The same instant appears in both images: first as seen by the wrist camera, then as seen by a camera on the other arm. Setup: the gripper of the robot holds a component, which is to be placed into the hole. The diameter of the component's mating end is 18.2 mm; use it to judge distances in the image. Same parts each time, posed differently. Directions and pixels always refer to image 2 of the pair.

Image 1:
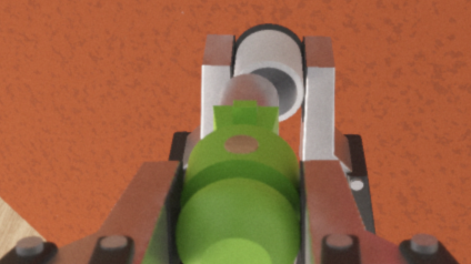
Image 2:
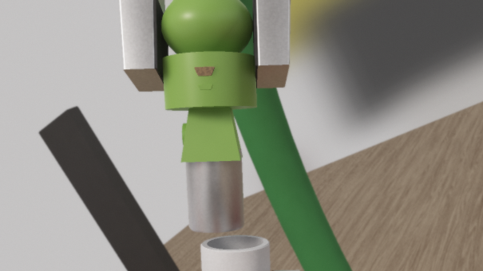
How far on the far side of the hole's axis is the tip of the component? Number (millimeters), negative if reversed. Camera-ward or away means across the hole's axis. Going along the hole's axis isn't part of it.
1

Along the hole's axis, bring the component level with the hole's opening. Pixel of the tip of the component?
(217, 242)

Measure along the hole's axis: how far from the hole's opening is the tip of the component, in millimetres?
5 mm

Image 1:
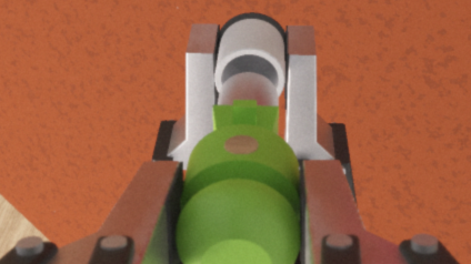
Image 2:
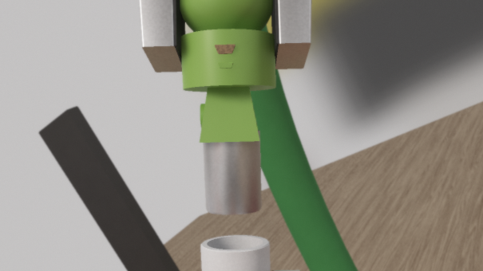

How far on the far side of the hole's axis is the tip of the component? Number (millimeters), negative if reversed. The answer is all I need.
0

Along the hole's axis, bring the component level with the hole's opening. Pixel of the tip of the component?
(235, 242)

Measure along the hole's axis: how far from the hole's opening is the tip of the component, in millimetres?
11 mm

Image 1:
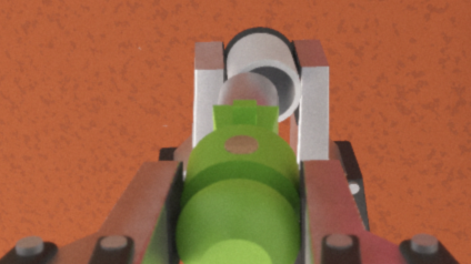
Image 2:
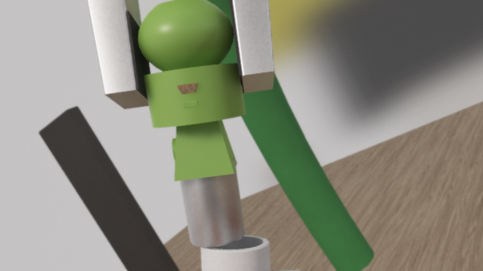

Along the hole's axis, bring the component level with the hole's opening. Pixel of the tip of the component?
(218, 243)

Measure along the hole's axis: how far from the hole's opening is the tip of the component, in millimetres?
2 mm

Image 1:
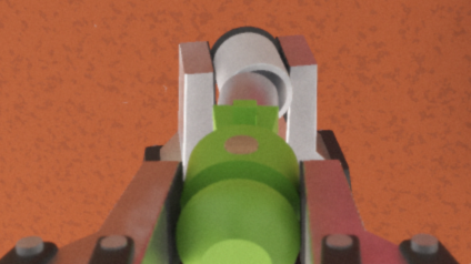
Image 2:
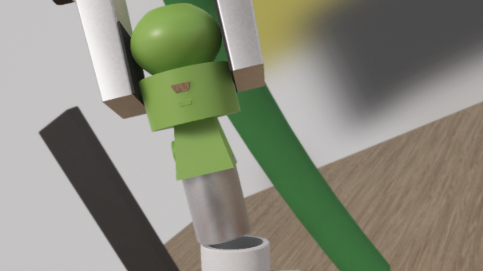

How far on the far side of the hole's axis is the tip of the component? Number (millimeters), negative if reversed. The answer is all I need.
1

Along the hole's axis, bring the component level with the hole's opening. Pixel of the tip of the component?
(225, 241)

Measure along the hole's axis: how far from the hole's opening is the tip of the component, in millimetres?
2 mm

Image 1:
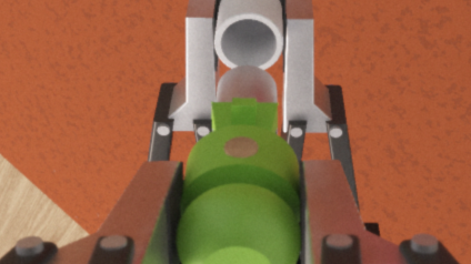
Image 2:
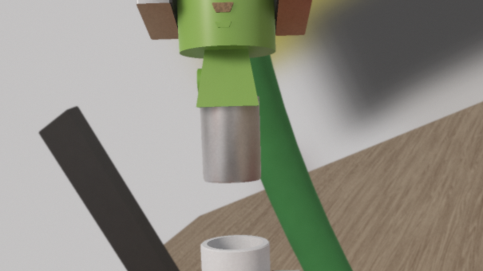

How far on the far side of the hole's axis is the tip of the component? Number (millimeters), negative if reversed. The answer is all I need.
-4

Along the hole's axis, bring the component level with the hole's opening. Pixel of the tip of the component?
(234, 245)

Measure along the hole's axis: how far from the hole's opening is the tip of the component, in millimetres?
21 mm

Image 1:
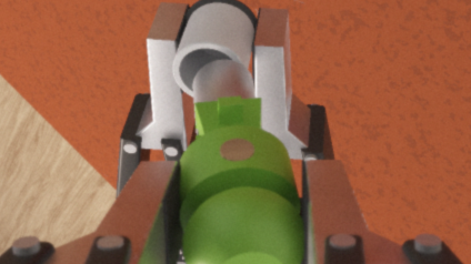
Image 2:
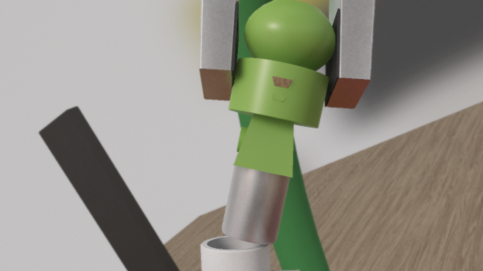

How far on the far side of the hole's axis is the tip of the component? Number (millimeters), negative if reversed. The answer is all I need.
-2

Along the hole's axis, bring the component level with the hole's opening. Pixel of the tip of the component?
(248, 243)

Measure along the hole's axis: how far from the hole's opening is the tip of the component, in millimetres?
2 mm
